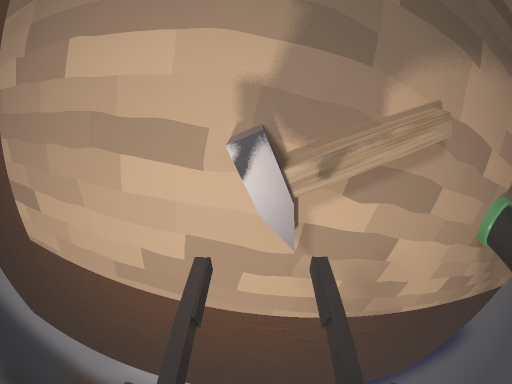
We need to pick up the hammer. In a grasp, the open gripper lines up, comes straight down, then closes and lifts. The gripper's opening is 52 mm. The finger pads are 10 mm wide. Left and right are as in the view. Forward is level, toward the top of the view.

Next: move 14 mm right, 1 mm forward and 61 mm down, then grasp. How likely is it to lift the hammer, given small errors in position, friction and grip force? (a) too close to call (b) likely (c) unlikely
a

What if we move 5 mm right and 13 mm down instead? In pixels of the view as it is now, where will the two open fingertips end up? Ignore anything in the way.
(223, 247) and (313, 246)

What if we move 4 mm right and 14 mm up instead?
(214, 284) and (322, 283)

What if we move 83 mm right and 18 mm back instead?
(353, 280) and (416, 269)

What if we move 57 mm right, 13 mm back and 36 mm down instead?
(304, 240) and (370, 236)

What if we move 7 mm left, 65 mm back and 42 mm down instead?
(221, 280) and (281, 281)

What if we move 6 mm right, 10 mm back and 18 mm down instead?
(228, 254) and (311, 253)

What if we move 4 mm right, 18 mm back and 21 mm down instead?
(227, 259) and (307, 258)

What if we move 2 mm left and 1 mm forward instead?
(208, 261) and (307, 261)
